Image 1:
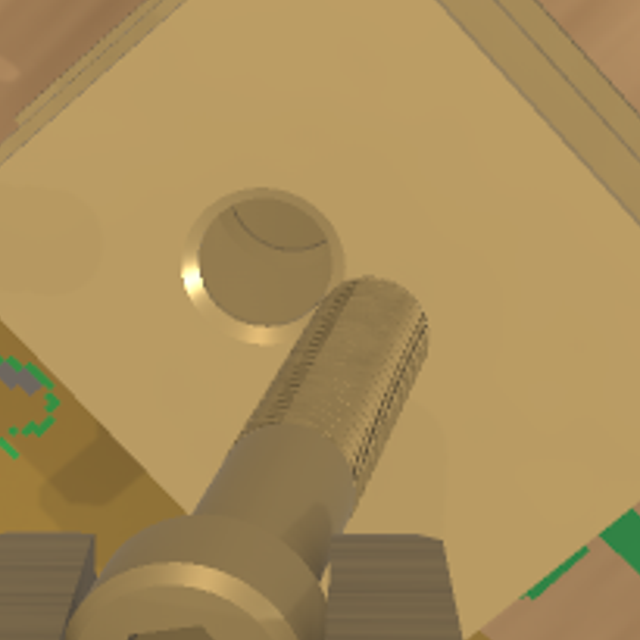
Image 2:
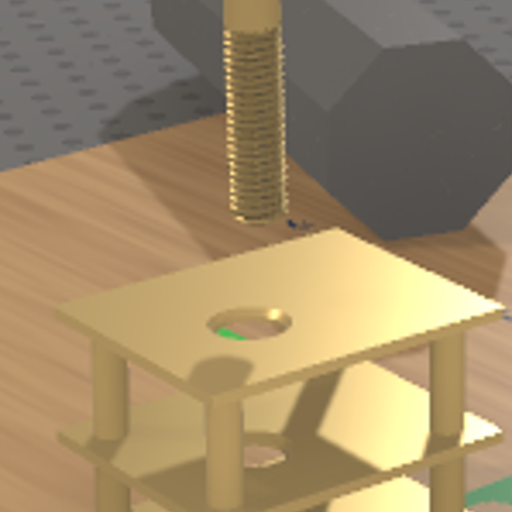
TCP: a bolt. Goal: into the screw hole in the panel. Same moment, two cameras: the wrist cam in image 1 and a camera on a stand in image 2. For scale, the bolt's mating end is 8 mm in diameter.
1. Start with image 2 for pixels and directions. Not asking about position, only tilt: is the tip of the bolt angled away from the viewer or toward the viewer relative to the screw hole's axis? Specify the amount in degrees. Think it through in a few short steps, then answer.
If it were straight, the bolt would be seen about 70° from end-on
It's seen about 64° from end-on
Its tail end leans 70 - 64 = 6° toward the viewer, so its tip points away from the viewer
So: away, 6 degrees

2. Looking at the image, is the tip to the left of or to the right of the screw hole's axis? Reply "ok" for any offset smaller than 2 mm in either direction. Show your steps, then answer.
Tip at (258, 213), screw hole at (249, 323)
Gap along the axis ≈ 12.7 mm
Pushed straight in, it lands at (259, 299)
Its miss has a component of 10.5 px to the right
Scale that way ≈ 7.33 px/mm
Offset = 10.5 / 7.33 = 1.4 mm
So: ok

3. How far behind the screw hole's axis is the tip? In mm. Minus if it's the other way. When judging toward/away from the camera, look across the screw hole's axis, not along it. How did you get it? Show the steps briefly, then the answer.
Image 2: tip at (258, 213), screw hole at (249, 323)
Image 1: tip at (372, 331), screw hole at (263, 266)
Let g be the gap along the axis, d the offset away from image 2's camera, and s the offset to the right in image 2
s ≈ 1.4 mm
In image 2 it looks 14.9 mm out along the axis: 0.92 g + 0.38 d = 14.9
In image 1 it looks 8.2 mm across the axis (right is positive): 0.89 d + 0.46 s = 8.2
Solving: g = 12.7 mm, d = 8.5 mm
So: +8.5
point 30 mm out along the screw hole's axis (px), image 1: (209, 415)
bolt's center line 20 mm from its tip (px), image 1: (315, 436)
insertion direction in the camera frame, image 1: [0.05, -0.26, 0.96]
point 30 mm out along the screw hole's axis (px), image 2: (246, 113)
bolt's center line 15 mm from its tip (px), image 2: (255, 113)
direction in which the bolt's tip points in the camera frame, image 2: [0.00, 0.94, 0.34]
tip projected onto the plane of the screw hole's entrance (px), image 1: (385, 273)
